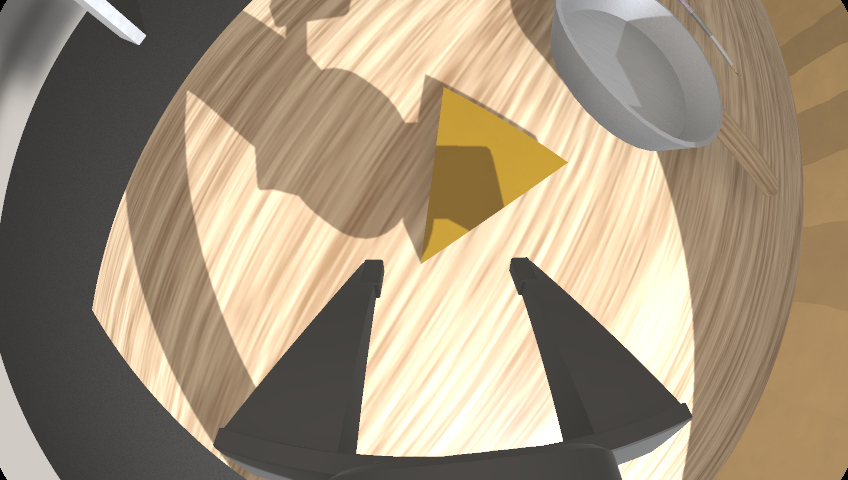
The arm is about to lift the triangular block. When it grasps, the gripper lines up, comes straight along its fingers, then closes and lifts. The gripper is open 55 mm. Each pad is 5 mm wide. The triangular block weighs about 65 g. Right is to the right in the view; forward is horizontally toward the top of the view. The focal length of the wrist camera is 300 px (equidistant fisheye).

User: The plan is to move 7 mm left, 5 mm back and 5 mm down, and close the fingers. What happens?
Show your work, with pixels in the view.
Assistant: Open fingertips: (371, 278) and (492, 276)
Their height above the table: 28 mm
Way in: clear.
Between the pads: nothing. They close 8 mm short of it.
Answer: The fingers miss it, and close on air.

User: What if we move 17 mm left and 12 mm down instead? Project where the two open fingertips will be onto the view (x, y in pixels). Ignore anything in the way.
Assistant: (353, 265) and (469, 264)
